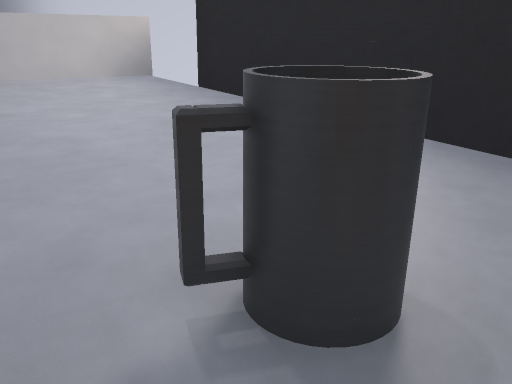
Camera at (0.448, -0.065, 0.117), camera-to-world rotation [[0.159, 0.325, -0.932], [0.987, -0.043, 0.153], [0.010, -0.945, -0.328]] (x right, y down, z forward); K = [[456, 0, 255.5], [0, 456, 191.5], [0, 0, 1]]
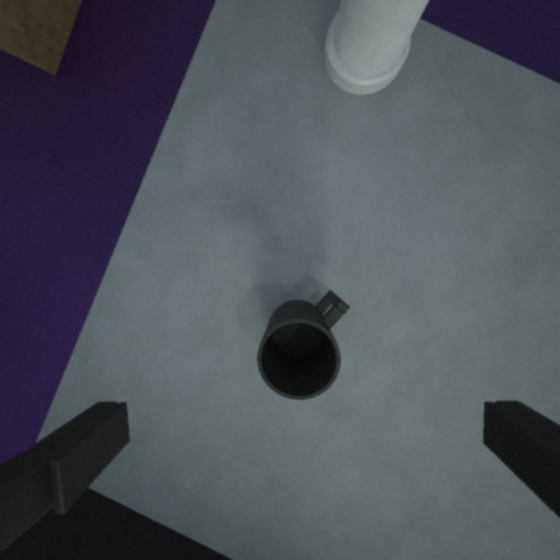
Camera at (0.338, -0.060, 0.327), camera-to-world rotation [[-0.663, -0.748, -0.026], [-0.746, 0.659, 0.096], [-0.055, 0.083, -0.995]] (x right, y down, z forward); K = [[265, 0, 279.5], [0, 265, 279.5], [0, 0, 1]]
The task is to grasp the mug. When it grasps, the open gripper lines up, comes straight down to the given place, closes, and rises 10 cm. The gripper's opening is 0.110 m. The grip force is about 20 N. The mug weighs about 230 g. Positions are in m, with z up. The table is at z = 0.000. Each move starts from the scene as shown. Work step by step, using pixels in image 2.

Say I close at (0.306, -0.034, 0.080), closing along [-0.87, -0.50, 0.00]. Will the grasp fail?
Open fingertips: (240, 282) and (351, 319)
Their height above the table: 0.080 m
Way in: clear.
The fingers overlap it by 0.011 m from their tips.
Width at the pads: 0.013 m
Once gripped, the pads press on it head-on.
Weight: about 230 g
Center of mass: (301, 335), 0.044 m horizontally from the middle of where it's gripped
The pads can hold that.
Answer: No

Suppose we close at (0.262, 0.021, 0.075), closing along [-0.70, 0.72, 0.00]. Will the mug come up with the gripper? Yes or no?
Open fingertips: (278, 422) and (287, 315)
Their height above the table: 0.075 m
Way in: a finger hits the mug at (285, 320).
Answer: No
